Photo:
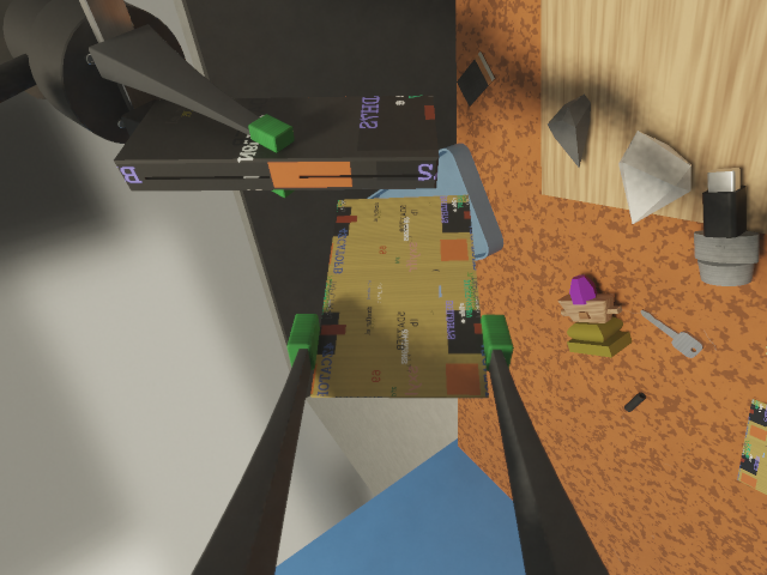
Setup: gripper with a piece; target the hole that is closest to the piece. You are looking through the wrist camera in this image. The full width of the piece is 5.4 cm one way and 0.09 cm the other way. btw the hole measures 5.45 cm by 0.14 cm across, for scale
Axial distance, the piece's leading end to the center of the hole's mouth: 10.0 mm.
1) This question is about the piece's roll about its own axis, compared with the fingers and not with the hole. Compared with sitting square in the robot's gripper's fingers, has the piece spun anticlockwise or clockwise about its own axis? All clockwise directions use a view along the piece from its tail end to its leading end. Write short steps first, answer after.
Across its leading end, its midline runs from (341, 200) to (465, 195)
Square in the fingers, that would run from (341, 197) to (464, 198)
So it's rolled about 4° anticlockwise
Answer: anticlockwise
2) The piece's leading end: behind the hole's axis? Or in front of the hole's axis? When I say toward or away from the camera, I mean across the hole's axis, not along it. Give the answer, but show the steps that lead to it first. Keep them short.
Leading end at (402, 197), hole at (362, 176)
Gap along the axis ≈ 10.0 mm
Pushed straight in, it lands at (402, 183)
Its miss has a component of 5.0 px away from the viewer
Scale that way ≈ 1.94 px/mm
Offset = 5.0 / 1.94 = 2.6 mm
Answer: behind
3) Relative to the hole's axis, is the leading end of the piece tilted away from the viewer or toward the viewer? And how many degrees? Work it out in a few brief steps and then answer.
Leading end at (402, 197)
50 mm back along its center line: (400, 298)
If it were straight, that would be at (403, 291)
The difference has a component of 7.8 px away from the viewer
At about 1.82 px/mm, that's 7.8 / 1.82 = 4.3 mm
Its tail end leans asin(4.3 / 50) = 5° that way, so its leading end points toward the viewer
Answer: toward, 5°
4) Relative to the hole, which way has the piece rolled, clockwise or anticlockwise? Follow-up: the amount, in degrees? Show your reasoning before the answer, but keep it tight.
Across its leading end, its midline runs from (341, 200) to (465, 195)
Matched to the hole, that would run from (341, 197) to (464, 198)
So it's rolled about 4° anticlockwise
Answer: anticlockwise, 4°
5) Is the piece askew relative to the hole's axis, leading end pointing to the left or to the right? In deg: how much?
right, 1°
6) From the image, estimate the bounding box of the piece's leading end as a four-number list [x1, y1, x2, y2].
[341, 194, 465, 201]
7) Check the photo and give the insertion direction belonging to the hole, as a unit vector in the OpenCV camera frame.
[0.02, -0.77, 0.64]
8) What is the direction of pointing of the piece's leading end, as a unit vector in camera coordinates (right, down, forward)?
[0.04, -0.82, 0.57]
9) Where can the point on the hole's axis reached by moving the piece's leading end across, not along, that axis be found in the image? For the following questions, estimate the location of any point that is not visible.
(361, 191)
